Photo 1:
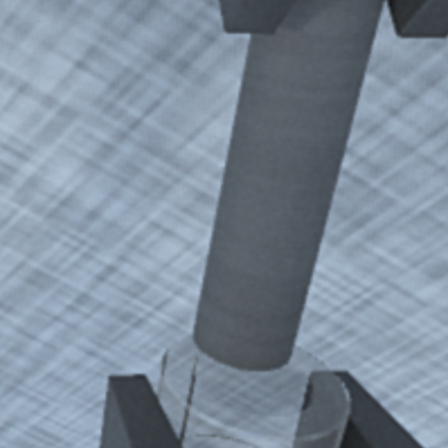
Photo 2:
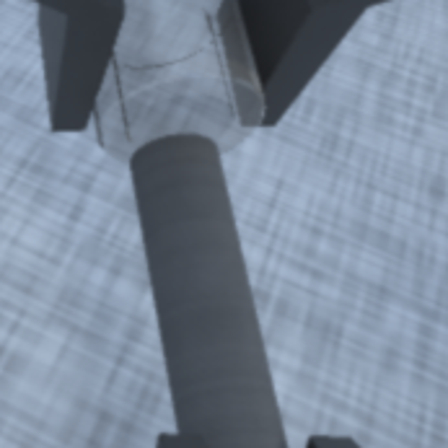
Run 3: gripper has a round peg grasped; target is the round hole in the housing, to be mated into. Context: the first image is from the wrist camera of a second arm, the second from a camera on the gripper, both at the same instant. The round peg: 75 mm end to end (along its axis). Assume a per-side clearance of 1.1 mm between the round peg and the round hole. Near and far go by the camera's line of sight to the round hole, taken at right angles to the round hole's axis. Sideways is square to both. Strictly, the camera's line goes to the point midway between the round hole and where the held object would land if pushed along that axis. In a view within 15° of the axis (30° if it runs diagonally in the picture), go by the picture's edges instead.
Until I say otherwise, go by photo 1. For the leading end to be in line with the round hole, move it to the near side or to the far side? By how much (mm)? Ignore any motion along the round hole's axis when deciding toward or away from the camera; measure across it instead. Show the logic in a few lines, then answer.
Photo 1: leading end at [241, 342], round hole at [253, 378]
Photo 2: leading end at [173, 157], round hole at [179, 126]
Let g be the gap along the axis, d the offset away from photo 1's camera, and s the offset to the right in photo 1
s ≈ -2.3 mm
In photo 1 it looks 4.1 mm out along the axis: 0.82 g + 0.57 d + 0.01 s = 4.1
In photo 2 it looks -1.7 mm across the axis (right is positive): -0.76 d - 0.65 s = -1.7
Solving: g = 2.1 mm, d = 4.2 mm
=> Near side, 4.2 mm

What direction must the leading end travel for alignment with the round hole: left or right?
Right

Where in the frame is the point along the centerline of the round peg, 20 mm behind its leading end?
[272, 205]

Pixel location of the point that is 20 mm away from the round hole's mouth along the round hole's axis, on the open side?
[286, 240]

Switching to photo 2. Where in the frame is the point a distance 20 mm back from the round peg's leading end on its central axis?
[199, 284]

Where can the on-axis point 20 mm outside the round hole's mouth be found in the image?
[206, 253]

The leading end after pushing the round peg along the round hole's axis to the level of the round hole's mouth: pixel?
[170, 145]

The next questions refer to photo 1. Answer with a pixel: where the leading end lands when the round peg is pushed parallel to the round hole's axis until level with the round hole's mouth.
[238, 355]
